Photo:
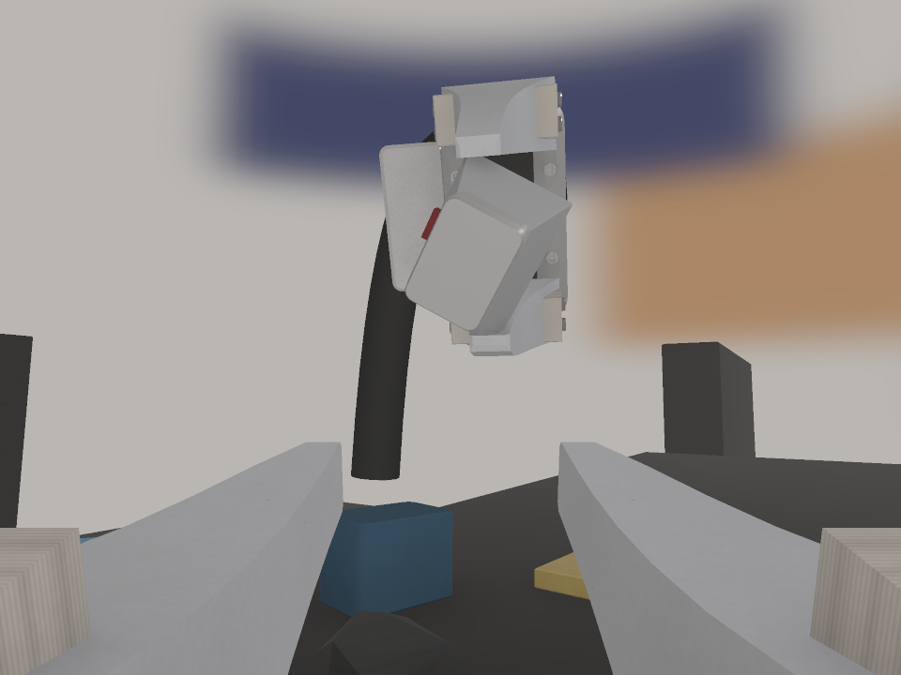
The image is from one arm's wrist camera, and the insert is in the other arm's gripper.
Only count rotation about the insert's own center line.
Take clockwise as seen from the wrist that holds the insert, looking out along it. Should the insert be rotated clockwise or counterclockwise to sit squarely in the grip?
clockwise

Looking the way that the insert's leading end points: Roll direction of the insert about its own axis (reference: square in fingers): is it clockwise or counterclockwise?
counterclockwise

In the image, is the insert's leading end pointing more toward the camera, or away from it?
toward
